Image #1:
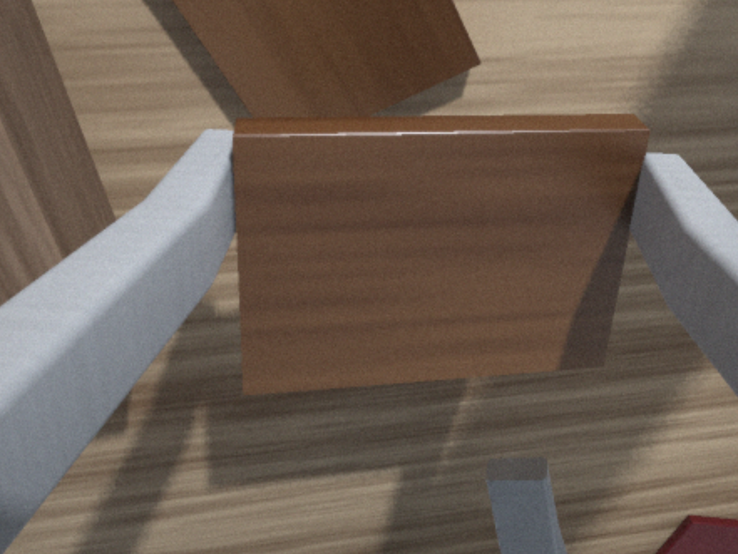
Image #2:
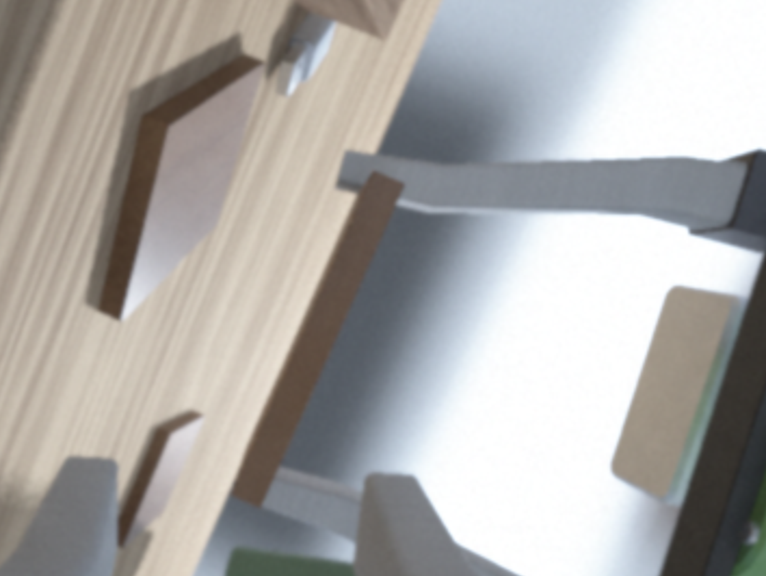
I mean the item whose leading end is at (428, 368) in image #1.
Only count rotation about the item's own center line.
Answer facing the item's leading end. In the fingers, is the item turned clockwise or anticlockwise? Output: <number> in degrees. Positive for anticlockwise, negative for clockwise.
-8.9
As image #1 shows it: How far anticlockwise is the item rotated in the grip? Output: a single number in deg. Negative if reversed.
+8.9
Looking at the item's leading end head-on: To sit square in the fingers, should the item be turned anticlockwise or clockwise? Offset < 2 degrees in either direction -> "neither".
anticlockwise
